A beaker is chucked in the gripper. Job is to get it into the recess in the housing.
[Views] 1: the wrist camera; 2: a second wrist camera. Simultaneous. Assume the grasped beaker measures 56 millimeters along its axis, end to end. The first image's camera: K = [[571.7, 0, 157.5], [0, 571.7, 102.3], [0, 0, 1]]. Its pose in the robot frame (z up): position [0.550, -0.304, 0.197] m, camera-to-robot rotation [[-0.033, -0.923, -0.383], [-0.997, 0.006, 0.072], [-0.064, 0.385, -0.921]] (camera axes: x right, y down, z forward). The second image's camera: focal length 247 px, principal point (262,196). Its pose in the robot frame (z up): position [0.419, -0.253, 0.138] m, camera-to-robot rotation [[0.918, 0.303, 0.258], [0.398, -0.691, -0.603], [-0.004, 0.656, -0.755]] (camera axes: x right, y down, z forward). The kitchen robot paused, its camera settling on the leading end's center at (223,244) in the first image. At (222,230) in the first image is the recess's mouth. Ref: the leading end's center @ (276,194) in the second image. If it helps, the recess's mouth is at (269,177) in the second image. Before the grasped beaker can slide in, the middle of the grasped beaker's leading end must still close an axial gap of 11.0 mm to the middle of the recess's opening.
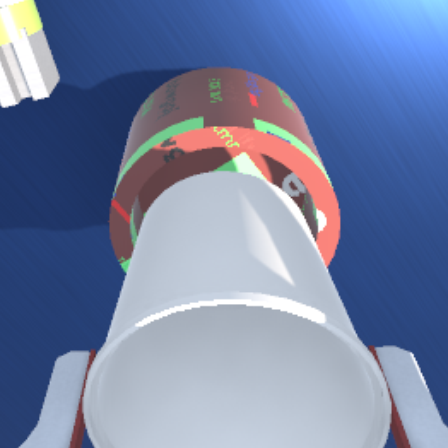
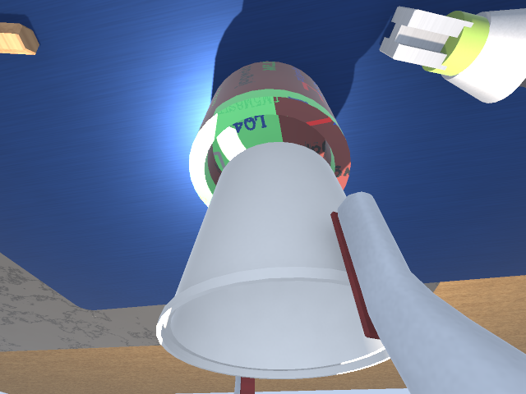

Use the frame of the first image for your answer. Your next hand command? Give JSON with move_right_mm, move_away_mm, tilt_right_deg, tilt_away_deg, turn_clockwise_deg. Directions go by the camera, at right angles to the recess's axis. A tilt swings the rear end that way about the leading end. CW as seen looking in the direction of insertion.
{"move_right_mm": 0.2, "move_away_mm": 2.8, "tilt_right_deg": 0, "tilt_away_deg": 0, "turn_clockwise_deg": 0}
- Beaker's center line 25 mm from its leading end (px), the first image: (227,307)
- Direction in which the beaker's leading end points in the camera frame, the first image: [0.07, -0.39, 0.92]
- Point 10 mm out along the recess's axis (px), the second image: (269,191)
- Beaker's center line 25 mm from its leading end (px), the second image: (279,243)
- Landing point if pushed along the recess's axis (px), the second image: (275,178)
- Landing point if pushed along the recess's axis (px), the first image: (221,222)
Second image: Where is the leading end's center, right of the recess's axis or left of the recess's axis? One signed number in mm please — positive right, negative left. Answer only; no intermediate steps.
3
